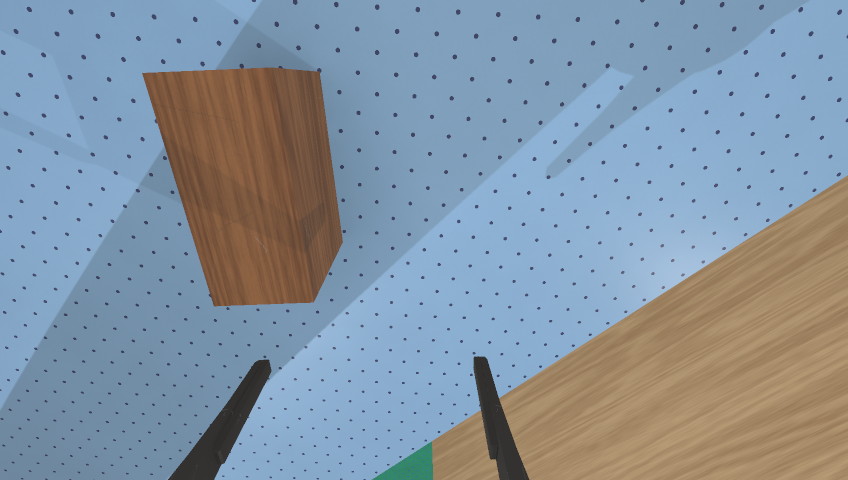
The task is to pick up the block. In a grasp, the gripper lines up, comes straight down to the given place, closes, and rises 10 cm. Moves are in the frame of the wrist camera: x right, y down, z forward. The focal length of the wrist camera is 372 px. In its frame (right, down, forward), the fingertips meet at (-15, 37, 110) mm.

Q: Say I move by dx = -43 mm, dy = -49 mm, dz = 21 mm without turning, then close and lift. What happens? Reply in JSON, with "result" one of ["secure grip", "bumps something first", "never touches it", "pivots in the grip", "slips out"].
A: {"result": "secure grip"}

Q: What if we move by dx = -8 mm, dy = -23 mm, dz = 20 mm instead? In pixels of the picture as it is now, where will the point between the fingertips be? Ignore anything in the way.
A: (356, 280)

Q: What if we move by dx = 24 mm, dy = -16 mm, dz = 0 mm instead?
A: (454, 308)
